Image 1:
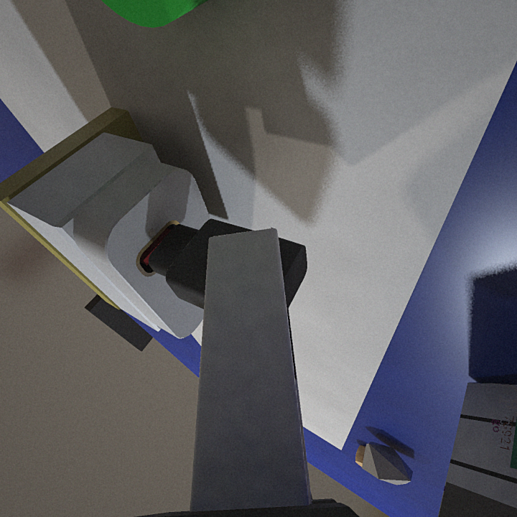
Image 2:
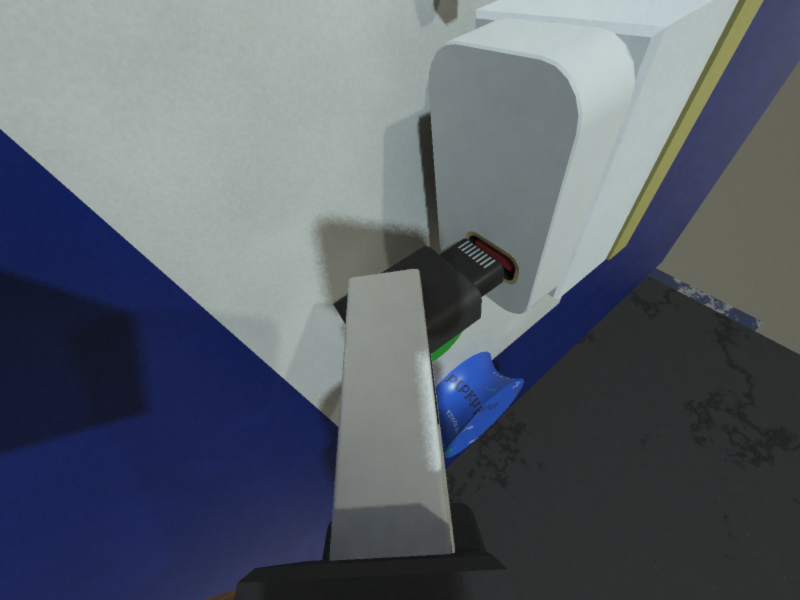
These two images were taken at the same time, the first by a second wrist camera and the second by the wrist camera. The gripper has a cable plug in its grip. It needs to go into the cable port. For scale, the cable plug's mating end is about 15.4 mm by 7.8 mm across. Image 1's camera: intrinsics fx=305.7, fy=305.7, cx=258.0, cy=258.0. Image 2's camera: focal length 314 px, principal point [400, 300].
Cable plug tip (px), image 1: [168, 247]
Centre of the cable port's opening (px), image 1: [161, 248]
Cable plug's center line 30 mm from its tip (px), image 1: [258, 280]
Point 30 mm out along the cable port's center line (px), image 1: [248, 287]
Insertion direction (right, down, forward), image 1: [-0.84, -0.33, 0.42]
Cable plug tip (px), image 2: [482, 260]
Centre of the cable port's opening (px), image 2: [490, 257]
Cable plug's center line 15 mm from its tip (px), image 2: [436, 290]
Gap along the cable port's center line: 1.9 mm
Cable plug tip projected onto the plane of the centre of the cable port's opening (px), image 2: [487, 256]
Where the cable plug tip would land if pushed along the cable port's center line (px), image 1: [163, 245]
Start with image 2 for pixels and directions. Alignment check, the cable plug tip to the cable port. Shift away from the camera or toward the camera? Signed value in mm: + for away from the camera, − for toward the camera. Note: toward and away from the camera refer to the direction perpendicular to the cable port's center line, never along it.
-0.6
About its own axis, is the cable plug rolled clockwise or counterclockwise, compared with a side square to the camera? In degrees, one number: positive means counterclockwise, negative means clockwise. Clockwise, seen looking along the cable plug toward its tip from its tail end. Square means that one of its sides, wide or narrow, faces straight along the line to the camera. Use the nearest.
33
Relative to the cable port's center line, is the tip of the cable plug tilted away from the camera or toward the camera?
Toward
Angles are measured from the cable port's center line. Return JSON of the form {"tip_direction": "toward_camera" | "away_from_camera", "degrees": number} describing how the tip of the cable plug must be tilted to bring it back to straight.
{"tip_direction": "away_from_camera", "degrees": 3}
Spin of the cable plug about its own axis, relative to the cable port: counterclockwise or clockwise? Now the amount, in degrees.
0°
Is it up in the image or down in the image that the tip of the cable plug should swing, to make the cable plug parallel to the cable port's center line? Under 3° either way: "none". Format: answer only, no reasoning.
none
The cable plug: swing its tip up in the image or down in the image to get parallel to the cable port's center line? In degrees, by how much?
Up, 1°
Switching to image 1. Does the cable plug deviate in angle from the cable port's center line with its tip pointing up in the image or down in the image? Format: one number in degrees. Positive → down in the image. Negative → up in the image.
3
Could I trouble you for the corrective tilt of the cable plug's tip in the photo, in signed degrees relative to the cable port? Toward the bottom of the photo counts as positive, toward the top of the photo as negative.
-3°
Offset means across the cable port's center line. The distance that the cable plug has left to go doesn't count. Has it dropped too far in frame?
No
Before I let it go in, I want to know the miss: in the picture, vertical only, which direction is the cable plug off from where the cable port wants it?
Up
